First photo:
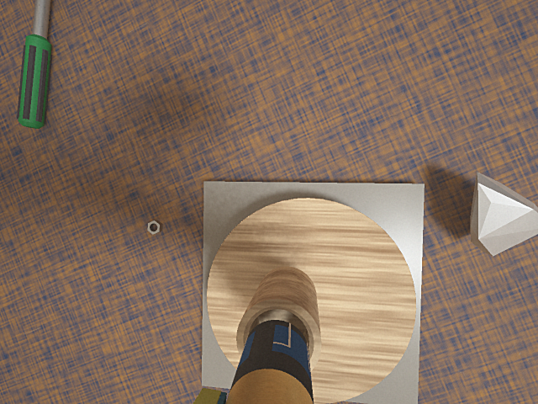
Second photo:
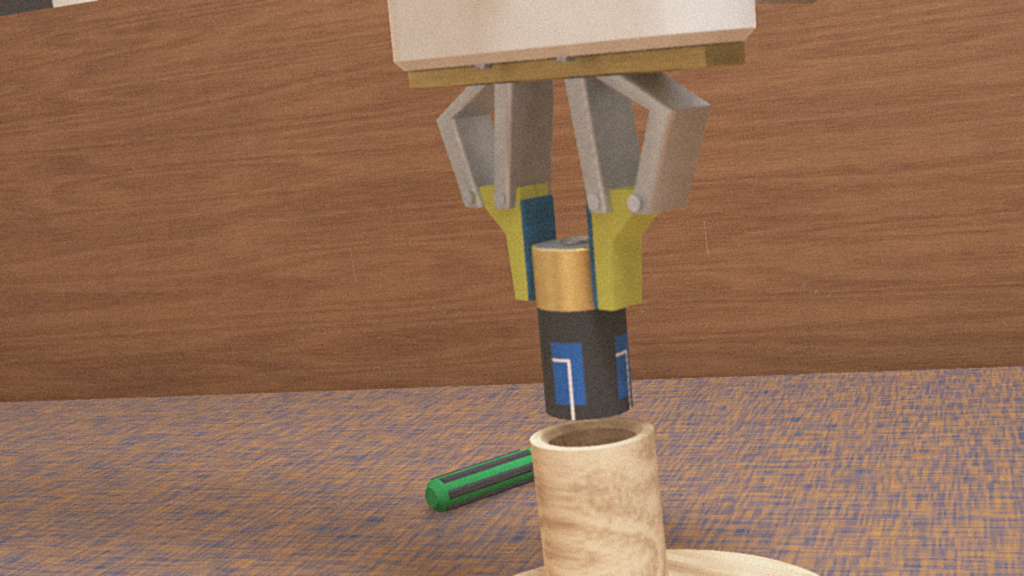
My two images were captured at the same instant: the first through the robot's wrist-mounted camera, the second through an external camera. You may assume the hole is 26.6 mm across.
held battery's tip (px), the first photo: x=276, y=350
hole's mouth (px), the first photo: x=278, y=341
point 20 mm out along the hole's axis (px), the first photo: x=272, y=369
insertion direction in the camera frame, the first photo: [0.13, -0.02, 0.99]
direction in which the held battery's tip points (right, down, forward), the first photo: [0.09, -0.03, 1.00]
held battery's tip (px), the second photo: x=589, y=408
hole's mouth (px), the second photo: x=591, y=433
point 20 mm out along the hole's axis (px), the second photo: x=584, y=367
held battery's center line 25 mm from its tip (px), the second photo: x=582, y=326
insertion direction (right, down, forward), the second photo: [0.11, 0.98, 0.13]
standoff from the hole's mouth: 7 mm
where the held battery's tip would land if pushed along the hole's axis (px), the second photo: x=591, y=433
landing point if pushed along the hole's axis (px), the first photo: x=278, y=341
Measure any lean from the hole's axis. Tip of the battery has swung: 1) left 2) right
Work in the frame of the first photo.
1
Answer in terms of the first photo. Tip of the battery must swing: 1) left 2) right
2
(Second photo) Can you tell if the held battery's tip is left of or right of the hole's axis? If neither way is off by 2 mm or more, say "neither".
neither
